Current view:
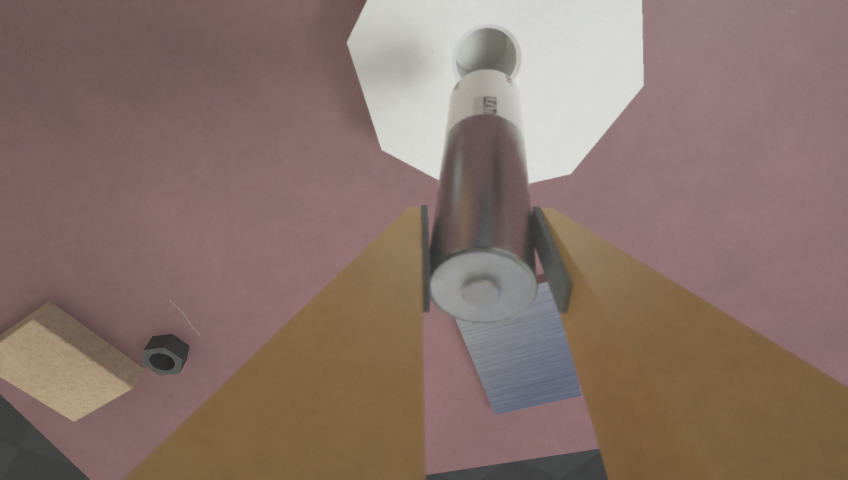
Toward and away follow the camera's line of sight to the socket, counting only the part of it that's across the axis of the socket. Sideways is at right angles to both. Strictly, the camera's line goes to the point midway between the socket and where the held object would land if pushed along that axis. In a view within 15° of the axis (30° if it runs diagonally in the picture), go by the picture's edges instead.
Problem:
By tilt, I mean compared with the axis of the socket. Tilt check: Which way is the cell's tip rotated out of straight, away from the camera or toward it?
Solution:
The tip is rotated 5° toward the camera.
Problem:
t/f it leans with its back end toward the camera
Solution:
false
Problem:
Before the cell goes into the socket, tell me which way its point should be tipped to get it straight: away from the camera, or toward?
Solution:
Away
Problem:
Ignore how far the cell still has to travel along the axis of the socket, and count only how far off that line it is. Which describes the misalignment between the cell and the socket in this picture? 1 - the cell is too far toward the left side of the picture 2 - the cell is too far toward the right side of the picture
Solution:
1
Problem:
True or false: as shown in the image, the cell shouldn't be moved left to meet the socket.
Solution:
True
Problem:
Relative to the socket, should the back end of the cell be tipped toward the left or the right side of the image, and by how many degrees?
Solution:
Toward the right side, 9 degrees
